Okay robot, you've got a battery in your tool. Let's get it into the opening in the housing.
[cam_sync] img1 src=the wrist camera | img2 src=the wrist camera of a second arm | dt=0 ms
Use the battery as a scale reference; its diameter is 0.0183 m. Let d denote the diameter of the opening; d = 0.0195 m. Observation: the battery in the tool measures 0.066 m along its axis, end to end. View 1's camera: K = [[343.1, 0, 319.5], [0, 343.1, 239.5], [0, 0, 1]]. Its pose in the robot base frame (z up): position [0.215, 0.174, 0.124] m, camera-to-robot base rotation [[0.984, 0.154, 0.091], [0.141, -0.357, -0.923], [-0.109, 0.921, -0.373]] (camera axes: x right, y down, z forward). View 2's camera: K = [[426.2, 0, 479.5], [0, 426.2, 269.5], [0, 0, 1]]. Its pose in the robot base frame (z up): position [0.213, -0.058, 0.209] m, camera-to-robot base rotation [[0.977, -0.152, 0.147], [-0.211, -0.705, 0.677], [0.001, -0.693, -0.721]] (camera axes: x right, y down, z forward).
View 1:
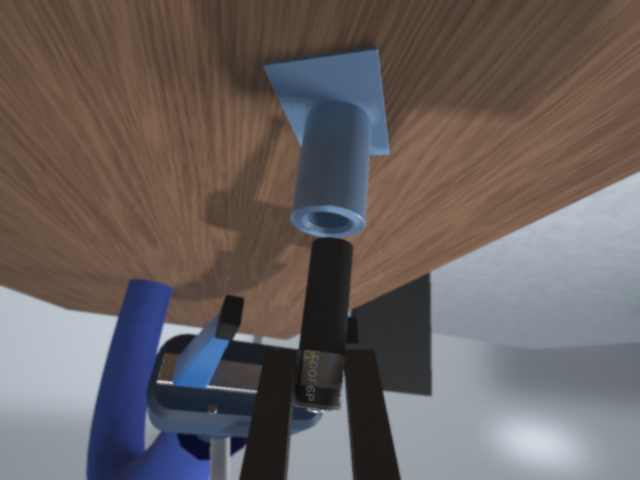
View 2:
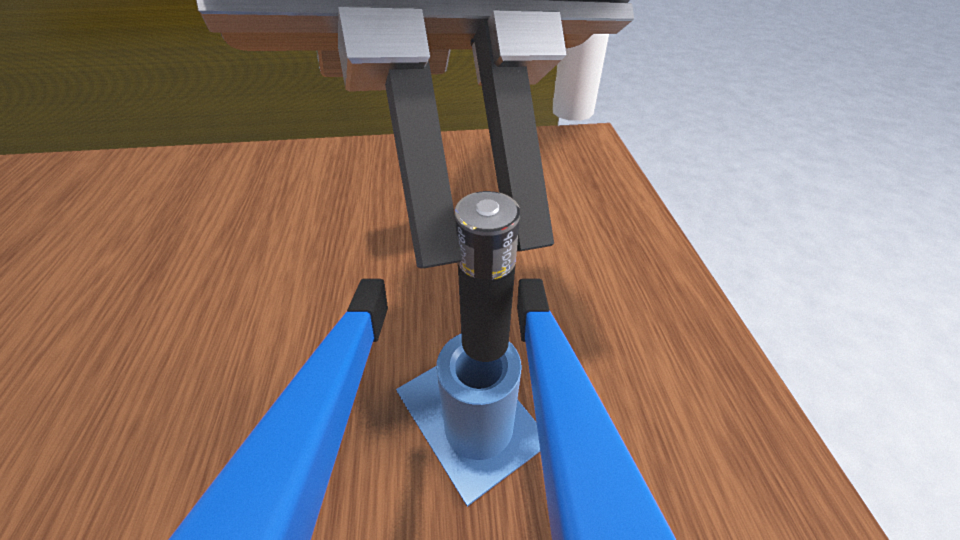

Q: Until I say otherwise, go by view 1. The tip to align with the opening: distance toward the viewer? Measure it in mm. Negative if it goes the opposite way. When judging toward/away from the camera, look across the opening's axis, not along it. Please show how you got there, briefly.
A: View 1: tip at [332, 244], opening at [327, 223]
View 2: tip at [485, 342], opening at [478, 364]
Let g be the gap along the axis, d the offset away from view 1's camera, and s the offset to the right in view 1
s ≈ 3.4 mm
In view 1 it looks 9.0 mm out along the axis: 0.91 g + 0.42 d - 0.01 s = 9.0
In view 2 it looks 8.4 mm out along the axis: 0.52 g - 0.81 d + 0.28 s = 8.4
Solving: g = 10.9 mm, d = -2.2 mm
Final answer: -2.2
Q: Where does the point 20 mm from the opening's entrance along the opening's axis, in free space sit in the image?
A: [322, 264]
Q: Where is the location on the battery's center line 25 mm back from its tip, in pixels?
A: [326, 300]
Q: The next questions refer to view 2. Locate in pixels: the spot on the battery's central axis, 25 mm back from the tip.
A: [485, 301]
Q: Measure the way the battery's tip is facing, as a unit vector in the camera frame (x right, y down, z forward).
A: [0.00, 0.69, 0.72]
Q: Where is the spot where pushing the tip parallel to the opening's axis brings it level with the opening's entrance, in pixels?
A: [484, 357]
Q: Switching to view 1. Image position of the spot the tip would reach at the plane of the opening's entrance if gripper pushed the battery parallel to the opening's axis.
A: [335, 222]
